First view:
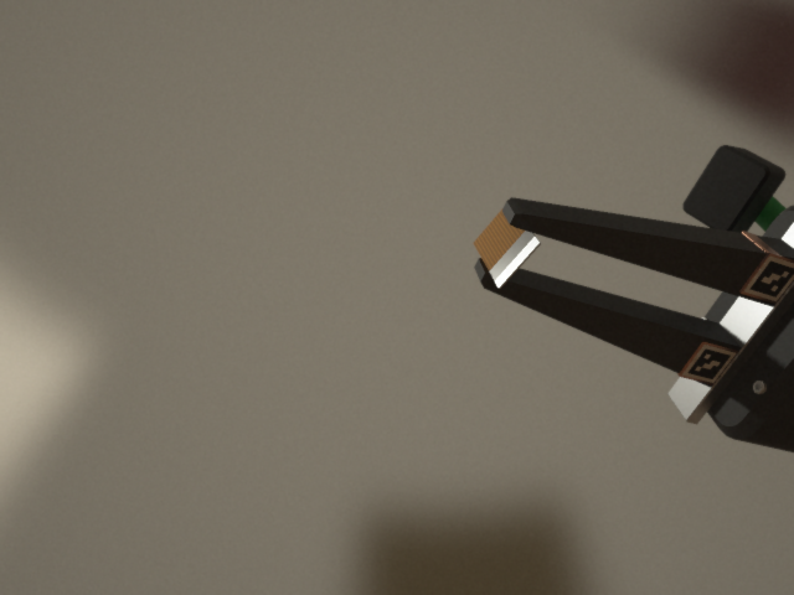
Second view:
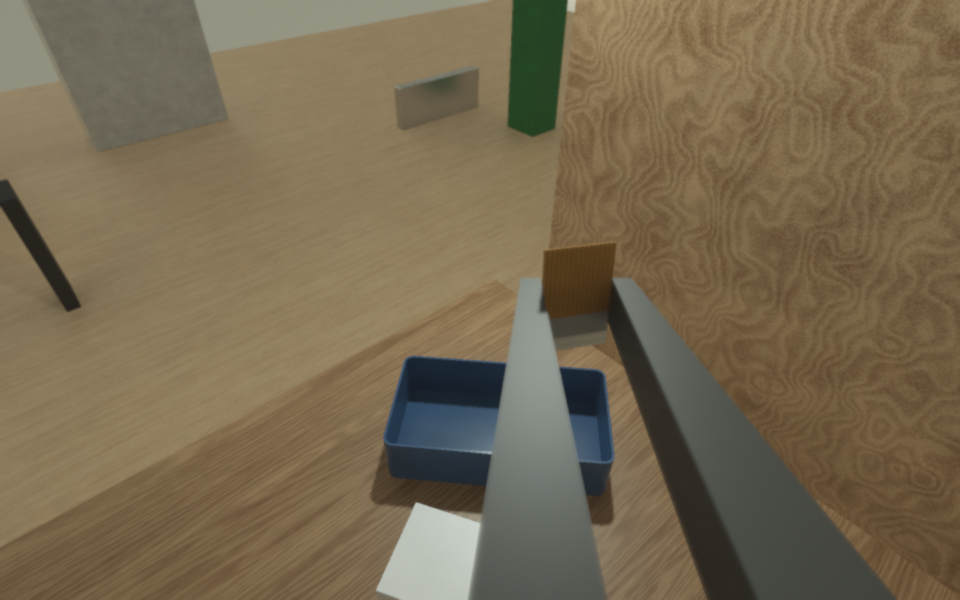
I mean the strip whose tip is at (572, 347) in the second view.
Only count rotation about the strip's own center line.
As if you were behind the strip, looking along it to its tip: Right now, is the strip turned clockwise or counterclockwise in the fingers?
Counterclockwise

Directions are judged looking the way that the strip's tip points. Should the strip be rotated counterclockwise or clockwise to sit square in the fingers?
Clockwise

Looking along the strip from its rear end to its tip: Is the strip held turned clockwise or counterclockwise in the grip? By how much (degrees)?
16° counterclockwise

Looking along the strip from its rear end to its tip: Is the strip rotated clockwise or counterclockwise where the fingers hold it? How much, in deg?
16° counterclockwise
